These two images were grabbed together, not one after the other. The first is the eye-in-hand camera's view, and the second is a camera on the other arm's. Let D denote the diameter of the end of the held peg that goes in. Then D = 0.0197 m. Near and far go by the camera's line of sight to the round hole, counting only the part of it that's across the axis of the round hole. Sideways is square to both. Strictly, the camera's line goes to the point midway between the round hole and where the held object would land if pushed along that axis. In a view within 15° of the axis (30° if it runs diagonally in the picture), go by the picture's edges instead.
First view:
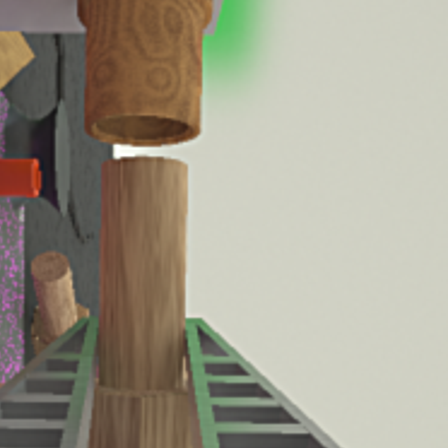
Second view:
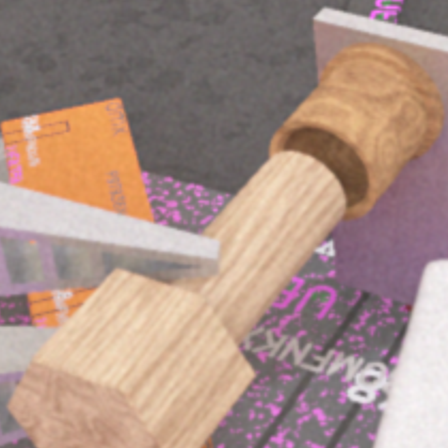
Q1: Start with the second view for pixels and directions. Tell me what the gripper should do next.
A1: It's lined up and straight, so slide it straight in.
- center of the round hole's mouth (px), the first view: (142, 131)
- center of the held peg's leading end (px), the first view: (144, 166)
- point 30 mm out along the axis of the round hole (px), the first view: (140, 264)
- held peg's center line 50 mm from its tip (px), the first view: (141, 385)
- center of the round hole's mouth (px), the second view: (322, 171)
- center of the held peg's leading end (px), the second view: (304, 190)
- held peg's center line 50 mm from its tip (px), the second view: (171, 345)
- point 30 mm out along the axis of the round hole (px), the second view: (249, 256)
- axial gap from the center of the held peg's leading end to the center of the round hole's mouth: 8 mm
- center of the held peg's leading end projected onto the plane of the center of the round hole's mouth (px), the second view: (322, 169)
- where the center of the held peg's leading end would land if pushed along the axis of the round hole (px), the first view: (145, 131)

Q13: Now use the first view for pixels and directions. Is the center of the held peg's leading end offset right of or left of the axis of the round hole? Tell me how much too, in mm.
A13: right, 1 mm
